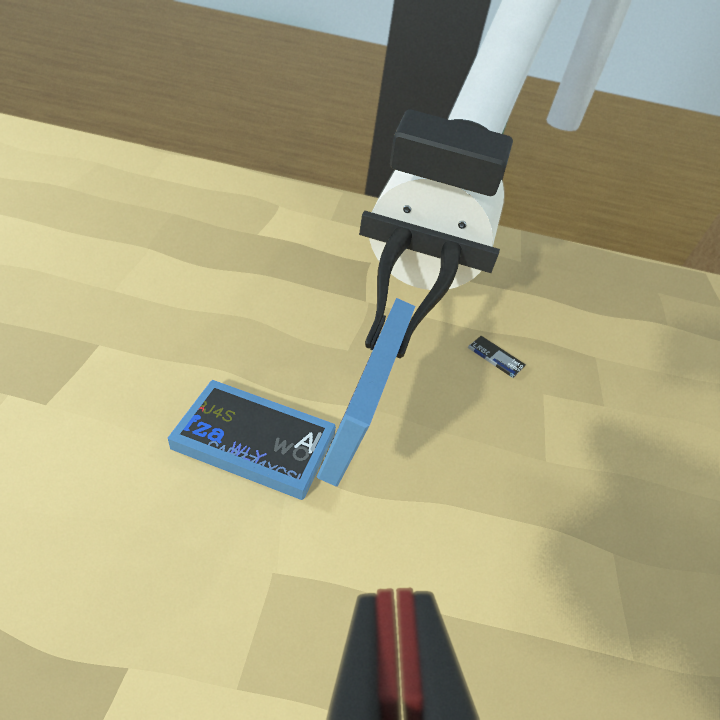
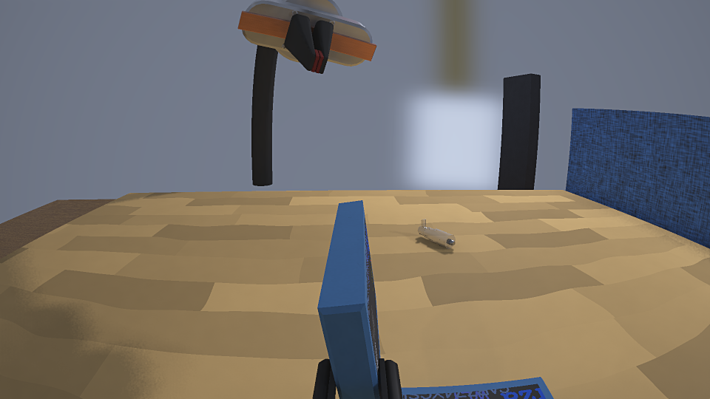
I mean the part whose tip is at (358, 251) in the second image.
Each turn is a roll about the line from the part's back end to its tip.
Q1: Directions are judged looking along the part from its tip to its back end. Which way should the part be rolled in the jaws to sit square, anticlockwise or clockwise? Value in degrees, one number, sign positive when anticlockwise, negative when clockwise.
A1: +9
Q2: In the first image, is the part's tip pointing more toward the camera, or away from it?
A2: Toward
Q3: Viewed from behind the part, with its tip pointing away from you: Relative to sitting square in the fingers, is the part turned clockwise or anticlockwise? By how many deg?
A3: Anticlockwise, 9°
